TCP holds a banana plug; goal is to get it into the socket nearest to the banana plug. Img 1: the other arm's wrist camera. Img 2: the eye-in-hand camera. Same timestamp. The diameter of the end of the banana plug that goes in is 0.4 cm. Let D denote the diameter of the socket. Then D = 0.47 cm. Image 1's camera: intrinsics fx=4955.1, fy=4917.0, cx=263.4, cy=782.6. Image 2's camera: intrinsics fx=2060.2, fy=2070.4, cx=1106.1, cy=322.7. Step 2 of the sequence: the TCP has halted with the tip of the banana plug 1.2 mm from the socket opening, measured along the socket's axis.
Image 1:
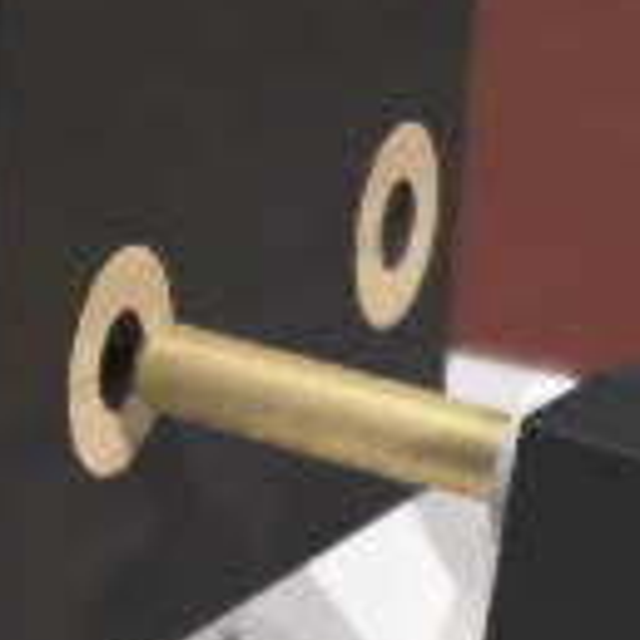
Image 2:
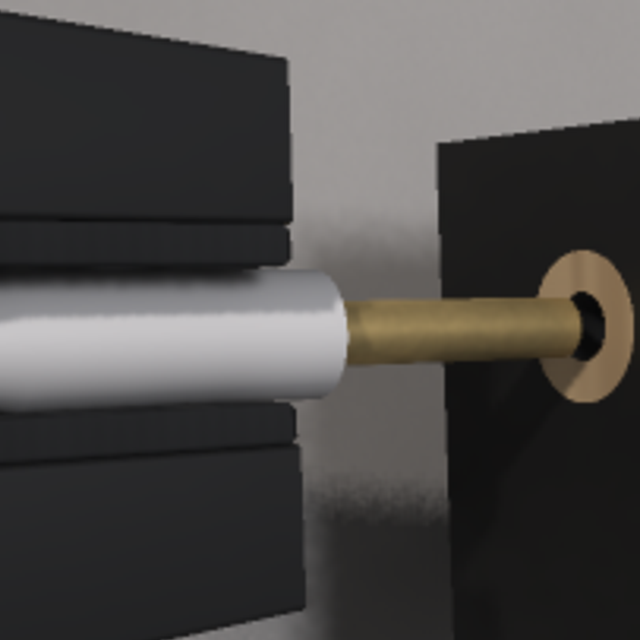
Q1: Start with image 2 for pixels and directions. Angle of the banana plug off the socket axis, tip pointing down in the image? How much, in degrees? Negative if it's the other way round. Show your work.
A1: Tip at (570, 327)
30 mm back along its center line: (111, 340)
If it were straight, that would be at (134, 341)
The difference has a component of 1.7 px up in the image
At about 18.08 px/mm, that's 1.7 / 18.08 = 0.1 mm
Its back end leans asin(0.1 / 30) = 0° that way
=> 0
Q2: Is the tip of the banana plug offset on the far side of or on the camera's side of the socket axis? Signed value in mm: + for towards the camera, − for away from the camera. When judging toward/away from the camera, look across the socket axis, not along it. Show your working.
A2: Image 2: tip at (570, 327), socket at (583, 326)
Image 1: tip at (145, 361), socket at (120, 360)
Let g be the gap along the axis, d the offset away from image 2's camera, and s the offset downward in image 2
s ≈ 0.0 mm
In image 2 it looks 0.8 mm out along the axis: 0.77 g + 0.63 d = 0.8
In image 1 it looks -0.1 mm across the axis (down is positive): 0.96 d - 0.28 s = -0.1
Solving: g = 1.1 mm, d = -0.1 mm
=> +0.1
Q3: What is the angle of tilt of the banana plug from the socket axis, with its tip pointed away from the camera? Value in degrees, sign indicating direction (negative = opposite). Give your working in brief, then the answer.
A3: Tip at (570, 327)
30 mm back along its center line: (111, 340)
If it were straight, that would be at (134, 341)
The difference has a component of 24.8 px away from the camera
At about 9.38 px/mm, that's 24.8 / 9.38 = 2.6 mm
Its back end leans asin(2.6 / 30) = 5° that way, so its tip points towards the camera
=> -5
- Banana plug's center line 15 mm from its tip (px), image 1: (459, 447)
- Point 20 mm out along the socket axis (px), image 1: (547, 436)
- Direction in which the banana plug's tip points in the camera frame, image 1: [-0.90, -0.27, 0.33]
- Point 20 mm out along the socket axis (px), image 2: (315, 335)
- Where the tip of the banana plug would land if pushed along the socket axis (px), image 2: (584, 326)
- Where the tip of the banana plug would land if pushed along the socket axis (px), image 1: (120, 357)
